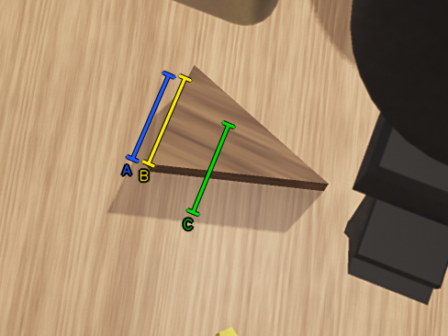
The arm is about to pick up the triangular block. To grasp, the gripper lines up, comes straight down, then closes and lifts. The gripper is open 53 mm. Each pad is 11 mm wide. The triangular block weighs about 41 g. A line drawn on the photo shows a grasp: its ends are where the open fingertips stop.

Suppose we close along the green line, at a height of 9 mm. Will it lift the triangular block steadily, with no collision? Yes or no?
No
